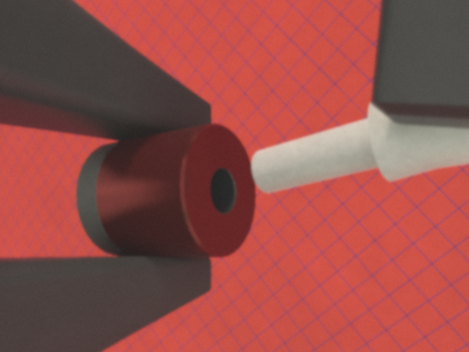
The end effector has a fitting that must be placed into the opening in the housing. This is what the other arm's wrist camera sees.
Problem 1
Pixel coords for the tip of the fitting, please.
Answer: (262, 172)
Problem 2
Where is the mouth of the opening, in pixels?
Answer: (223, 190)
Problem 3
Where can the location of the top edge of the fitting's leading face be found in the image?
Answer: (258, 151)
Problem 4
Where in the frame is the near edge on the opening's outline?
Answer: (210, 192)
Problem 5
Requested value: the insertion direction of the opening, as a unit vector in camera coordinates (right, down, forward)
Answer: [-0.77, 0.00, 0.63]
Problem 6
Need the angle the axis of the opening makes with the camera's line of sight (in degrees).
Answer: 57
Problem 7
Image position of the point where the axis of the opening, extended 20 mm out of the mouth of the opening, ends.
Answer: (347, 179)
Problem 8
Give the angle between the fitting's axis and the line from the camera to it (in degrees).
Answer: 62
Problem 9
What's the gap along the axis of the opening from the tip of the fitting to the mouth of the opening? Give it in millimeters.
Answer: 8 mm
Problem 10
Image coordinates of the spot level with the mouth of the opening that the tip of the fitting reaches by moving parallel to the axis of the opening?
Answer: (217, 177)
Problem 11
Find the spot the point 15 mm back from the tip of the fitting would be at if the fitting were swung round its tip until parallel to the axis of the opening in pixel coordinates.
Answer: (366, 160)
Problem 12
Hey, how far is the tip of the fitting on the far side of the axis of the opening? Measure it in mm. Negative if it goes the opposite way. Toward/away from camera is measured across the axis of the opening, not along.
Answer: -2
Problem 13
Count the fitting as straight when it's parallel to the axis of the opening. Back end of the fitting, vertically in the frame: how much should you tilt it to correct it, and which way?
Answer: 8°, down
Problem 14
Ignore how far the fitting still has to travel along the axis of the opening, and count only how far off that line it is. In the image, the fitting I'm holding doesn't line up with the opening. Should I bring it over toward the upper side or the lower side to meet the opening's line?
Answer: lower
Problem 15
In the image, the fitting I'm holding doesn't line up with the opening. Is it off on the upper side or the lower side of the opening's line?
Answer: upper
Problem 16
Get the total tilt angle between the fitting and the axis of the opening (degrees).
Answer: 8
